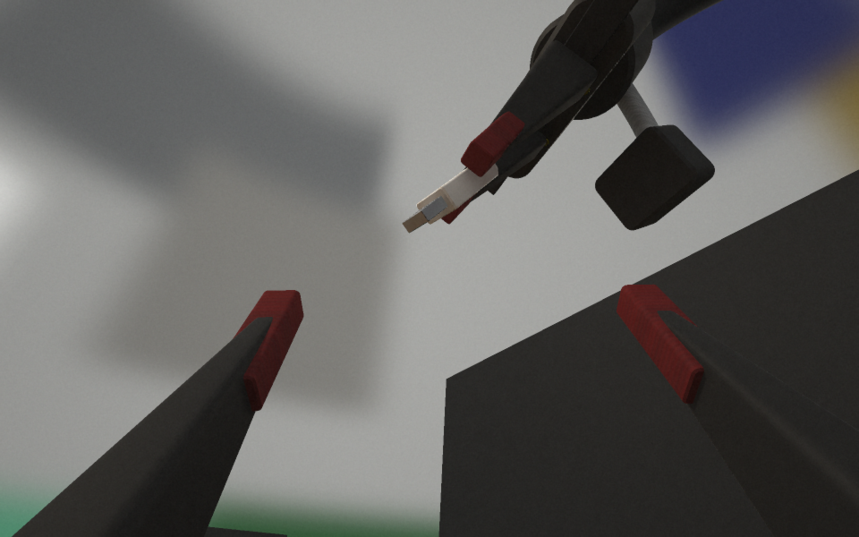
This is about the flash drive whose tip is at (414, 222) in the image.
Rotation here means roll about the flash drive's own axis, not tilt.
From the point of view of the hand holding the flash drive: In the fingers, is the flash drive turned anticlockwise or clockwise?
anticlockwise

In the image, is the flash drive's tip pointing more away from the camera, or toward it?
toward

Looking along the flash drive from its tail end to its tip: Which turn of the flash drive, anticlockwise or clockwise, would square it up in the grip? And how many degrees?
clockwise, 19 deg

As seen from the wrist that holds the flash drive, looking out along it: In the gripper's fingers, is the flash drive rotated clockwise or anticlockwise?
anticlockwise
